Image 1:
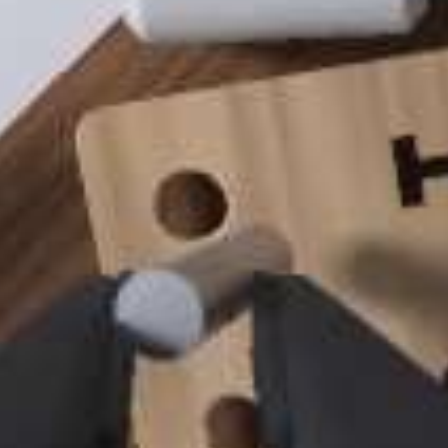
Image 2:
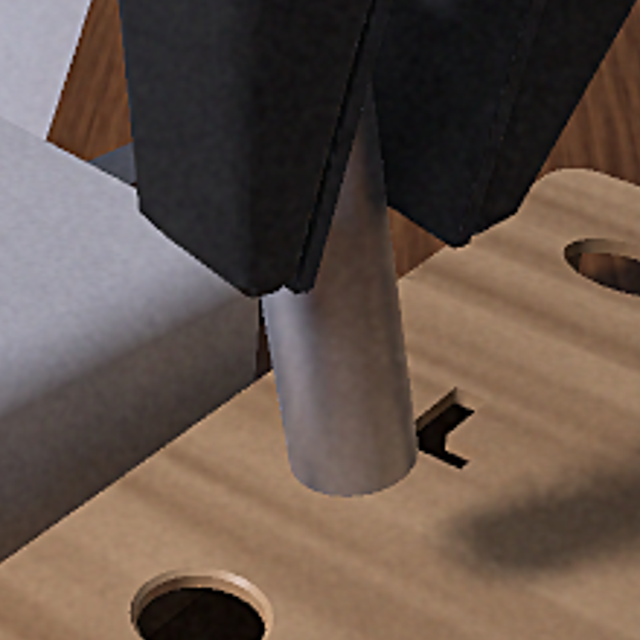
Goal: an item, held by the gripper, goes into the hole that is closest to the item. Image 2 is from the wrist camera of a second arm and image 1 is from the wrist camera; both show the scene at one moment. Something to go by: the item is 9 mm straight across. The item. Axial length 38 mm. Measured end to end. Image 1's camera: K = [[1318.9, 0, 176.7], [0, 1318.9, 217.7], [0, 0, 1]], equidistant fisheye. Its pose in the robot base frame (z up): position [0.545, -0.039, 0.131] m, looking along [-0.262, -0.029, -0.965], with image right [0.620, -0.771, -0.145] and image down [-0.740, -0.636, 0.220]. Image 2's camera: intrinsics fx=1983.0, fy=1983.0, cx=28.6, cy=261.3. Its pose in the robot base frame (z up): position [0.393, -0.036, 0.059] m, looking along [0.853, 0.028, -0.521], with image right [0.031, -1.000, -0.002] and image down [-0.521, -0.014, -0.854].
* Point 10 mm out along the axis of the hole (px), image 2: (207,504)
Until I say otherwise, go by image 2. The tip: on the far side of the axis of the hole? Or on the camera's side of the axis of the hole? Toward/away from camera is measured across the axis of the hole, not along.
Far side
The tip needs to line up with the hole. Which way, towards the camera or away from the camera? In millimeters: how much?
Towards, 4 mm
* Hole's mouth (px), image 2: (201,614)
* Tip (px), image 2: (353,454)
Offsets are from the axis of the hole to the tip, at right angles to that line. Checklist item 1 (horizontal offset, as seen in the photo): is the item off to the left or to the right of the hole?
Right
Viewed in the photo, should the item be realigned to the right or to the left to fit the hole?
Left
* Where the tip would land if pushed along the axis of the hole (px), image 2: (339,586)
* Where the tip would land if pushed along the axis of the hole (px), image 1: (267,237)
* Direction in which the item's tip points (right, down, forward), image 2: [0.20, 0.82, 0.53]
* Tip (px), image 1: (259,260)
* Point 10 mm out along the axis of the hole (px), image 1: (181,223)
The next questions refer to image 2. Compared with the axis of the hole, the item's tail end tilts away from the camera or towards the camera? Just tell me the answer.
Towards
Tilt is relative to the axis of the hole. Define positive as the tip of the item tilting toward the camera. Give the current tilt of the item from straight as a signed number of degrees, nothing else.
-3
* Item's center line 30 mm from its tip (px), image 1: (183,302)
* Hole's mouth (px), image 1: (192,206)
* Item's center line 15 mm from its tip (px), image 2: (327,278)
